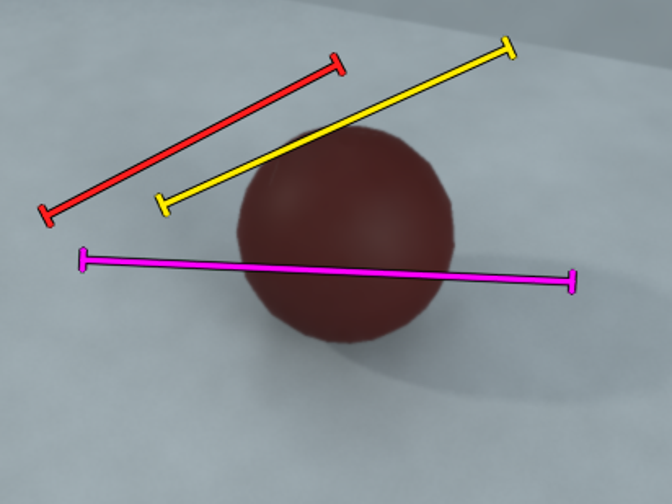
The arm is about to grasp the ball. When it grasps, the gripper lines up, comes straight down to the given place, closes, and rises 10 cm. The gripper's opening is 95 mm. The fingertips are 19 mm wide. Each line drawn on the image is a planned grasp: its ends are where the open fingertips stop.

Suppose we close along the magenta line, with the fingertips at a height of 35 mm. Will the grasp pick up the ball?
No.
